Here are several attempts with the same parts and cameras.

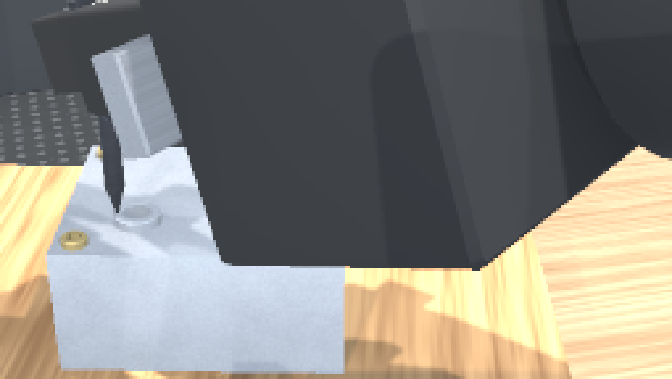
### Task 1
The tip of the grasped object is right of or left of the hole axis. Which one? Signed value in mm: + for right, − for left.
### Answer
-4.7

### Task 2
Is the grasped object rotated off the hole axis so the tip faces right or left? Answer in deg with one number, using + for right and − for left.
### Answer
0

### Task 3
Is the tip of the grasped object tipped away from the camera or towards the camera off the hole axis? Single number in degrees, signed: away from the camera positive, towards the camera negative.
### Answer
0

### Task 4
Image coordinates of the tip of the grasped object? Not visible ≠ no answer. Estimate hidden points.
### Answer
(117, 212)

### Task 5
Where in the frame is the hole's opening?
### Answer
(137, 212)

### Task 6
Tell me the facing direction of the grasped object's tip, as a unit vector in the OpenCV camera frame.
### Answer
[0.02, 0.86, 0.50]

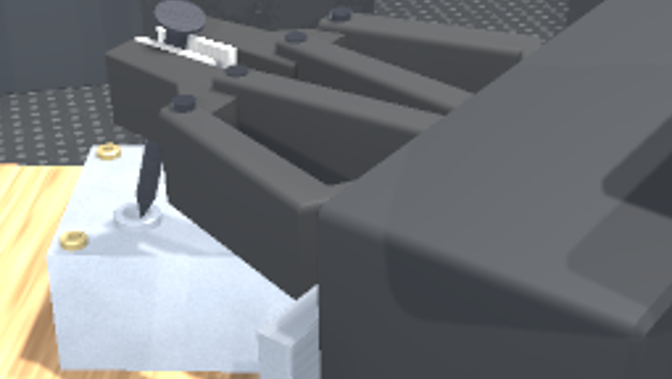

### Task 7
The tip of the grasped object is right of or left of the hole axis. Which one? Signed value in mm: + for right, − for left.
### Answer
1.0

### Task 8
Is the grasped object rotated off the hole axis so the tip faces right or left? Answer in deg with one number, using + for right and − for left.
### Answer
-11

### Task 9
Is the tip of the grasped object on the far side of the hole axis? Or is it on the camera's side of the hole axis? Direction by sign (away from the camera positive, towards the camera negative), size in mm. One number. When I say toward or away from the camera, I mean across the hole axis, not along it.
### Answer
-3.1

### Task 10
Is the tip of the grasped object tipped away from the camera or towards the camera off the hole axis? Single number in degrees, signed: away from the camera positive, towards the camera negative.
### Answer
18

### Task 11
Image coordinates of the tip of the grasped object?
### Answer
(141, 216)

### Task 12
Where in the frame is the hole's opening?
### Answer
(137, 212)

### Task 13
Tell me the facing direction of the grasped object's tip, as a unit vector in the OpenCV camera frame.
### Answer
[-0.21, 0.68, 0.70]

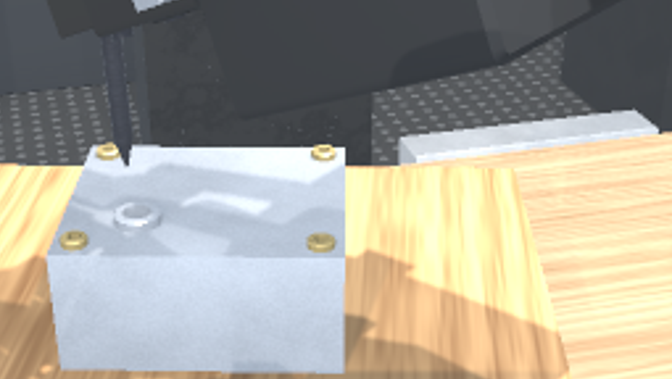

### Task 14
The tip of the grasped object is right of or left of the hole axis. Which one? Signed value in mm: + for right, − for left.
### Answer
-1.5

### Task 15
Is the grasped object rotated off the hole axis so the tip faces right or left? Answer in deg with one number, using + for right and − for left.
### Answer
2

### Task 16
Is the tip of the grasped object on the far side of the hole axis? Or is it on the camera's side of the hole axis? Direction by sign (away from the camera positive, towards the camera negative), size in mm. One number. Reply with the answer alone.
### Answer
4.1

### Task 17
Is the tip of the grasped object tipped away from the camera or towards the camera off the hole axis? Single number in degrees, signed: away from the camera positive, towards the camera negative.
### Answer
-4

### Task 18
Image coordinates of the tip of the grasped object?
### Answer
(126, 166)

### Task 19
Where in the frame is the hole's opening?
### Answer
(137, 212)

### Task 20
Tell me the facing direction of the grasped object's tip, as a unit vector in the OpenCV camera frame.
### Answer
[0.06, 0.90, 0.43]
